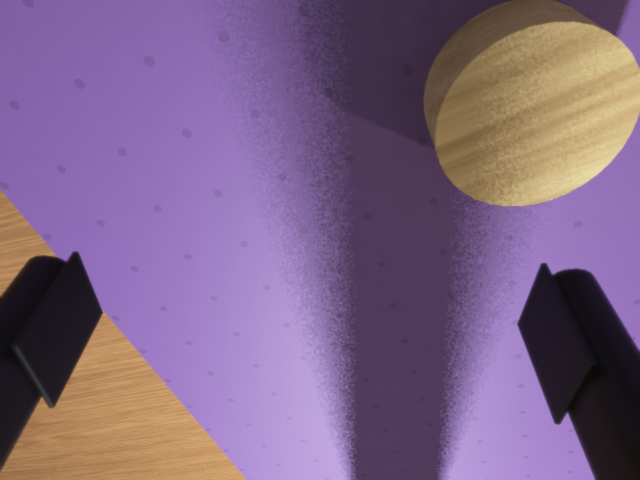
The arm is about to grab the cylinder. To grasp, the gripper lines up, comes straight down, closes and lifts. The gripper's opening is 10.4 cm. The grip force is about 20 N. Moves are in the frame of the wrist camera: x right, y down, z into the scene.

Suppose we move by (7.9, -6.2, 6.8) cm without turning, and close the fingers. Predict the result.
It's held firmly, and lifts cleanly.

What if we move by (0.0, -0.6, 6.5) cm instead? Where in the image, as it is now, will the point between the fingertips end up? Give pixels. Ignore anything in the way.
(312, 255)

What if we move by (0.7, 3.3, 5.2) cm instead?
(331, 369)
